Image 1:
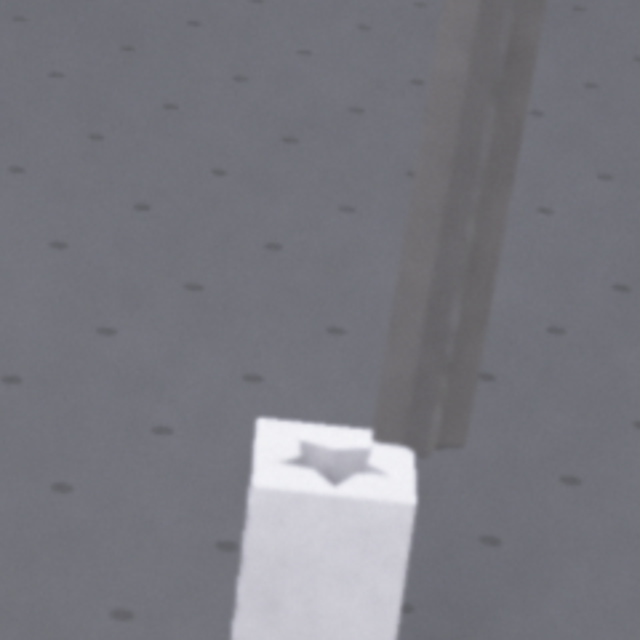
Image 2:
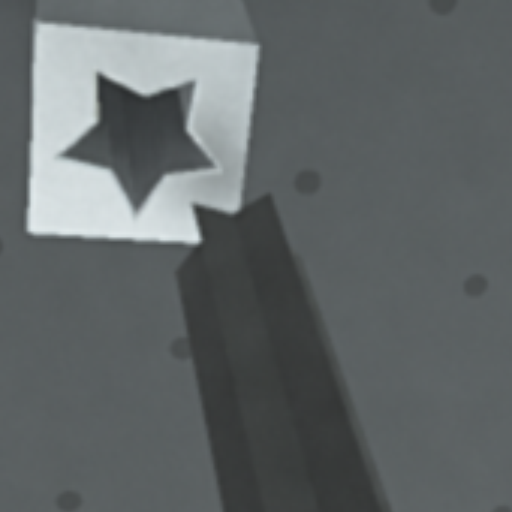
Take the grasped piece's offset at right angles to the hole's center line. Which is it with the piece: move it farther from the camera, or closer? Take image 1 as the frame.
Move it farther from the camera, 6 mm.
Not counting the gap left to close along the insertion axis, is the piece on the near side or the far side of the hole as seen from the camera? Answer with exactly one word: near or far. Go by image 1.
near
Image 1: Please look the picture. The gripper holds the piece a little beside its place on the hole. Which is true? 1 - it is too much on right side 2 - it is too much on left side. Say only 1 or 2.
1
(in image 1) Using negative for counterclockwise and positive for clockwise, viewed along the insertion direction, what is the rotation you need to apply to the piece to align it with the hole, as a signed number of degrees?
+11.7°
